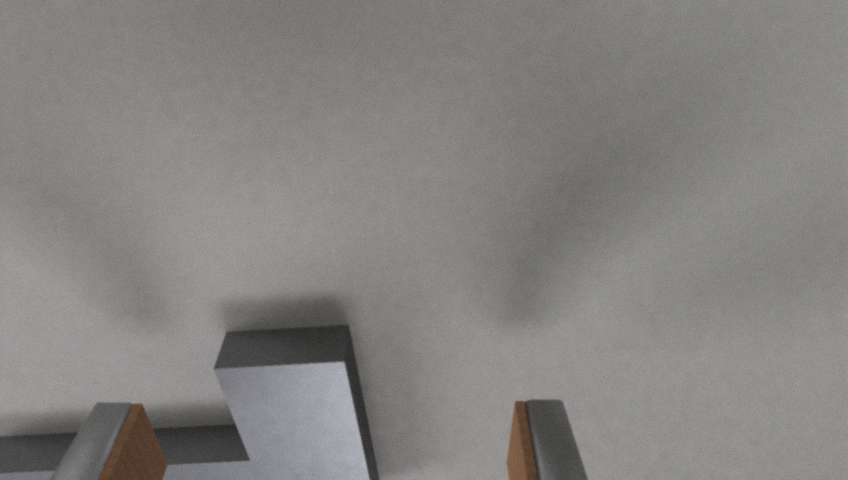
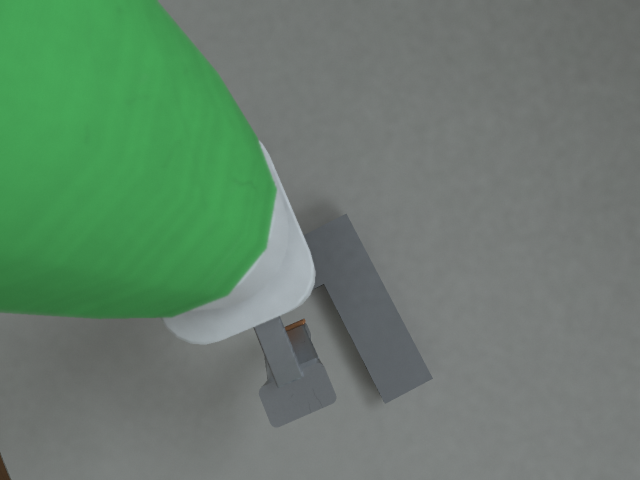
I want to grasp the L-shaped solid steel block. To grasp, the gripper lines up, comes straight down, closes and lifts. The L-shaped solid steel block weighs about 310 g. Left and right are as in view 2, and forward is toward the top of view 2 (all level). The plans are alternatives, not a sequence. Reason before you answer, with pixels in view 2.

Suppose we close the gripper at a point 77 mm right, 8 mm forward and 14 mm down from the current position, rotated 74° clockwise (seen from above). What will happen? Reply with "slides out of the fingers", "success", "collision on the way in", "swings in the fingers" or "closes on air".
Open fingertips: (353, 290) and (456, 206)
Their height above the table: 8 mm
Way in: a finger hits the L-shaped solid steel block at (363, 306).
Answer: collision on the way in

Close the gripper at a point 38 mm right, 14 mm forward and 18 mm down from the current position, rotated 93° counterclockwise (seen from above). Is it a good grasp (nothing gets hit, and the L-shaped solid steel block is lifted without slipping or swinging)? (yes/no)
Open fingertips: (274, 266) and (392, 208)
Their height above the table: 4 mm
Way in: a finger hits the L-shaped solid steel block at (266, 253).
Answer: no

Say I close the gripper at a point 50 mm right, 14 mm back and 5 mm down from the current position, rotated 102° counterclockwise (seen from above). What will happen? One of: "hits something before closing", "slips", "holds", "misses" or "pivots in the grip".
Open fingertips: (299, 327) and (414, 248)
Their height above the table: 17 mm
Way in: clear.
Between the pads: nothing. They close 6 mm short of it.
Answer: misses

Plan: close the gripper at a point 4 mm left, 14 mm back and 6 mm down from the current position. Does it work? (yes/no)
Open fingertips: (226, 224) and (278, 354)
Their height above the table: 16 mm
Way in: clear.
Between the pads: nothing. They close 5 mm short of it.
Answer: no

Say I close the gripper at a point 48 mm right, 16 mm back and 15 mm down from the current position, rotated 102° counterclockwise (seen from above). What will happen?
Open fingertips: (295, 330) and (406, 253)
Their height above the table: 7 mm
Way in: clear.
The fingers overlap it by 4 mm from their tips.
Width at the pads: 29 mm
Once gripped, the pads press on it head-on.
Weight: about 310 g
Center of mass: (344, 298), 8 mm horizontally from the middle of where it's gripped
The pads can hold that.
Answer: It's held firmly, and lifts cleanly.
